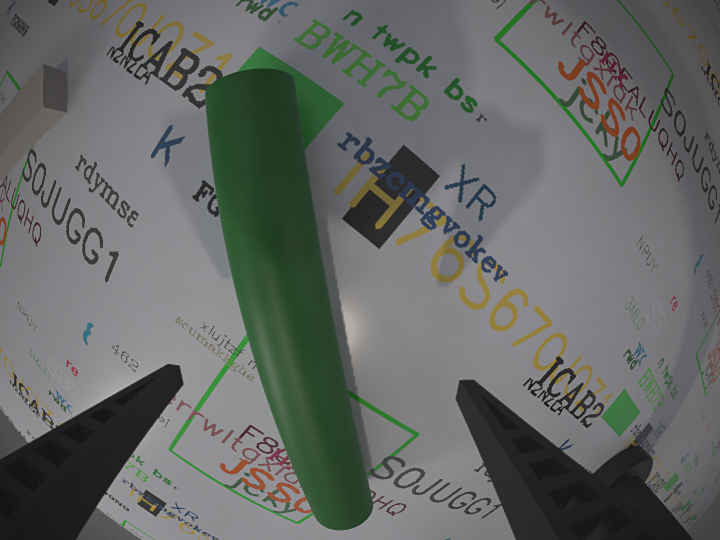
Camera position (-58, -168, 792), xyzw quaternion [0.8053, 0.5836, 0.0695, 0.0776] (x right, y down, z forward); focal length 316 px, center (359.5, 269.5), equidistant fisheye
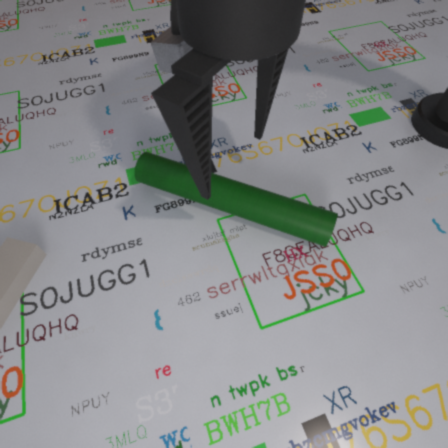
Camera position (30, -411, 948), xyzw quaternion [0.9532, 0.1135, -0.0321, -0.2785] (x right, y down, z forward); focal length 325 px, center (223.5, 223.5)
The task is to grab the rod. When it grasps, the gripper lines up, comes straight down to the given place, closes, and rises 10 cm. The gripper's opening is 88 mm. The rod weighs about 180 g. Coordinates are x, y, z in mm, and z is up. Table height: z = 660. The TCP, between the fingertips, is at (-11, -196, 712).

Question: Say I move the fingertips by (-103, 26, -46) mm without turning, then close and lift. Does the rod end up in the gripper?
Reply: No

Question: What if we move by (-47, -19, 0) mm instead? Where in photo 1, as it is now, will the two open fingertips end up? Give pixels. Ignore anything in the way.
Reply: (89, 258) and (349, 267)

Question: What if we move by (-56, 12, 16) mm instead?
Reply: (107, 197) and (475, 198)

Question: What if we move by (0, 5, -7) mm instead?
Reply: (202, 362) and (465, 372)
